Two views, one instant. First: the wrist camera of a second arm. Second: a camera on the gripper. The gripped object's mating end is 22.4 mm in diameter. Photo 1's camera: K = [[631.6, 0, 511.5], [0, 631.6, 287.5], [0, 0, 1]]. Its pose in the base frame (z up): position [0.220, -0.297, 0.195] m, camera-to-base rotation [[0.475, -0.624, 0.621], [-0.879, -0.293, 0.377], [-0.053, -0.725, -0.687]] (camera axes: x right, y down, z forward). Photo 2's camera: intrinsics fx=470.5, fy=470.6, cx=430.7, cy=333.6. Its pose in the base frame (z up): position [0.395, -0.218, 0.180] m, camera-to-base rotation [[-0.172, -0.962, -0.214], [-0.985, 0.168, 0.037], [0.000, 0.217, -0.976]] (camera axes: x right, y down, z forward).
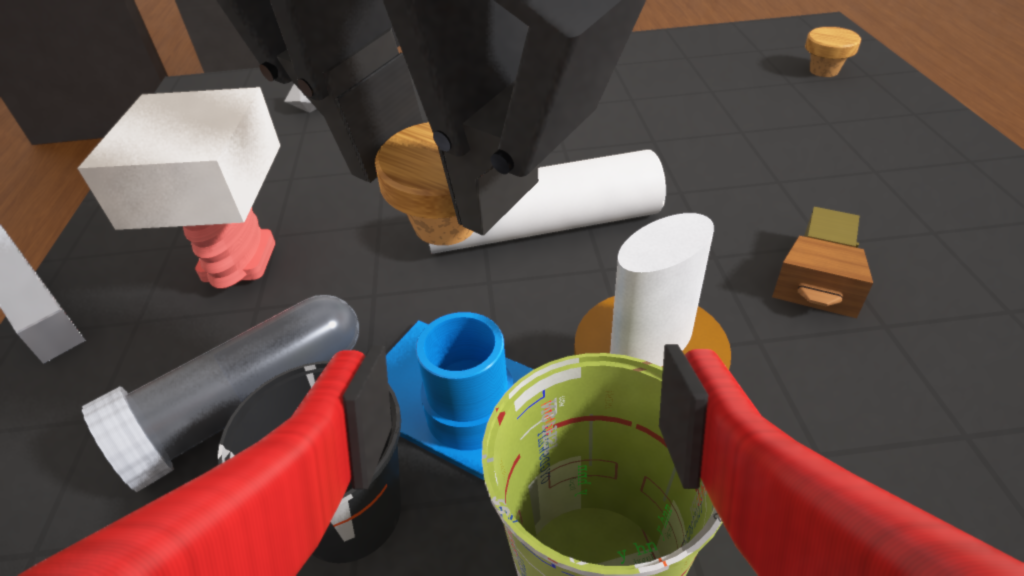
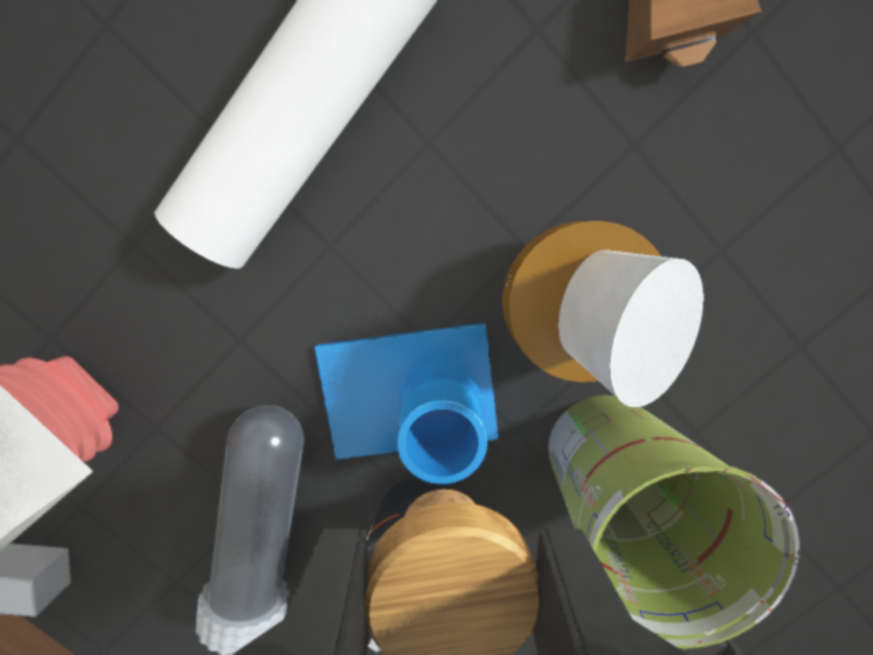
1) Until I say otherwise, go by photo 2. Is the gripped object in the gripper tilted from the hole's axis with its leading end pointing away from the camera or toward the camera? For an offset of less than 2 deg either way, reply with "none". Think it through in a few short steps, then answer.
Leading end at [442, 524]
20 mm back along its center line: [452, 593]
If it were straight, that would be at [444, 592]
The difference has a component of 2.0 px away from the camera
At about 4.76 px/mm, that's 2.0 / 4.76 = 0.4 mm
Its rear end leans asin(0.4 / 20) = 1° that way, so its leading end points toward the camera
Answer: none
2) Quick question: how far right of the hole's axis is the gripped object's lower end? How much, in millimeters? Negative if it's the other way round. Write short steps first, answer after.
Leading end at [442, 524], hole at [442, 443]
Gap along the axis ≈ 46.3 mm
Pushed straight in, it lands at [438, 434]
Its miss has a component of 2.9 px left
Scale that way ≈ 3.15 px/mm
Offset = 2.9 / 3.15 = 0.9 mm
Answer: -0.9
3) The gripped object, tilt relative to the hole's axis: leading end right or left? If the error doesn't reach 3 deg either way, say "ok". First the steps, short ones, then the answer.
Leading end at [442, 524]
20 mm back along its center line: [452, 593]
If it were straight, that would be at [444, 592]
The difference has a component of 8.0 px right
At about 5.56 px/mm, that's 8.0 / 5.56 = 1.4 mm
Its rear end leans asin(1.4 / 20) = 4° that way, so its leading end points left
Answer: left
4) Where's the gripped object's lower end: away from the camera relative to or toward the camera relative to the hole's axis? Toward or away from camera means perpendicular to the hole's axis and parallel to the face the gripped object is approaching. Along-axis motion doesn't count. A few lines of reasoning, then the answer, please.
Photo 2: leading end at [442, 524], hole at [442, 443]
Photo 1: leading end at [445, 224], hole at [459, 343]
Let g be the gap along the axis, d the offset away from photo 2's camera, and s the offset to the right in photo 2
s ≈ -0.9 mm
In photo 2 it looks 17.4 mm out along the axis: 0.43 g + 0.9 d + 0.01 s = 17.4
In photo 1 it looks 33.1 mm out along the axis: 0.67 g - 0.51 d - 0.53 s = 33.1
Solving: g = 46.5 mm, d = -2.9 mm
Answer: toward
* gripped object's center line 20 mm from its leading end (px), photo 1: [438, 165]
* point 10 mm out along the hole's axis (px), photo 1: [455, 321]
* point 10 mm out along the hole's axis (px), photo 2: [442, 458]
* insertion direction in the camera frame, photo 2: [0.00, -0.22, 0.98]
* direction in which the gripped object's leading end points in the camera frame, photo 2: [-0.07, -0.23, 0.97]
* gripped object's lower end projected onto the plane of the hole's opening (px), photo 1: [463, 336]
